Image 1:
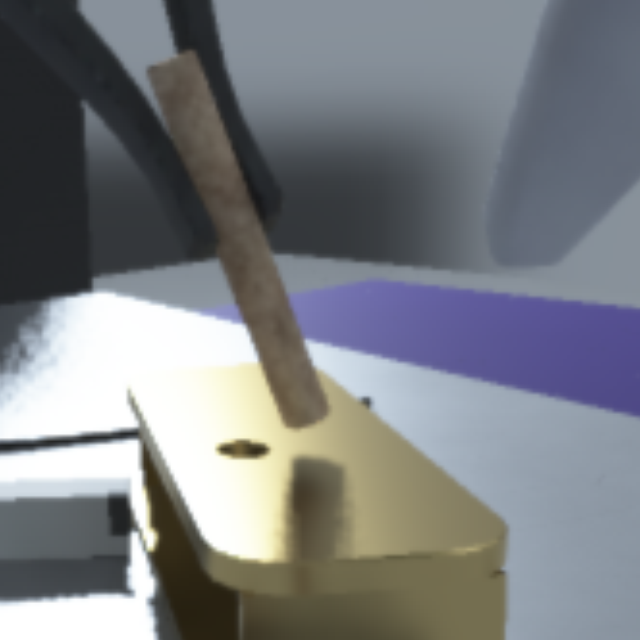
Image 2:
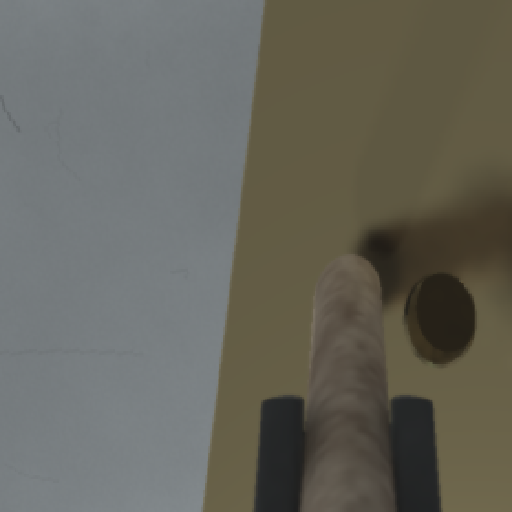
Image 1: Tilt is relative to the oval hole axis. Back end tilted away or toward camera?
toward
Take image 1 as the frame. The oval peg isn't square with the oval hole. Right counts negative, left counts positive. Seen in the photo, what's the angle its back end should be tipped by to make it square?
-20°
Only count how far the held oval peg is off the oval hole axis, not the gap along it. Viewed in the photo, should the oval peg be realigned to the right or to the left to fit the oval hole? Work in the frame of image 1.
Left
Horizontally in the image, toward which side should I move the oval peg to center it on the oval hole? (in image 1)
The left.
